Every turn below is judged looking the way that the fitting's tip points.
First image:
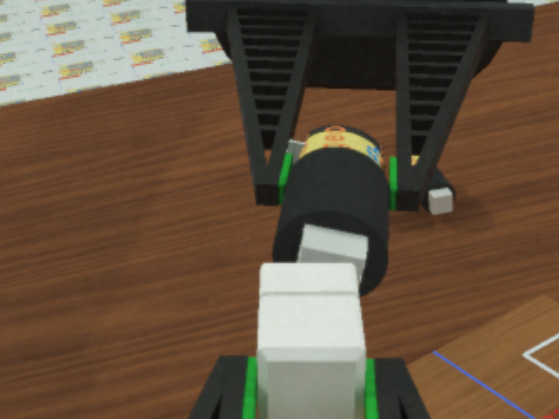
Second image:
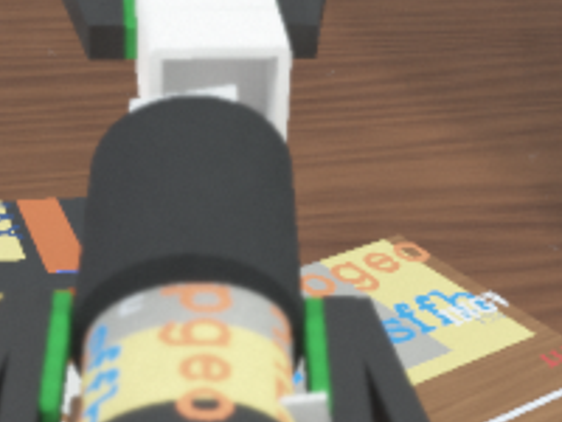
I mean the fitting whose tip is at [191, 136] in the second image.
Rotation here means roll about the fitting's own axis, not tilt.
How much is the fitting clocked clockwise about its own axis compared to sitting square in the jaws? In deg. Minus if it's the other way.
-10
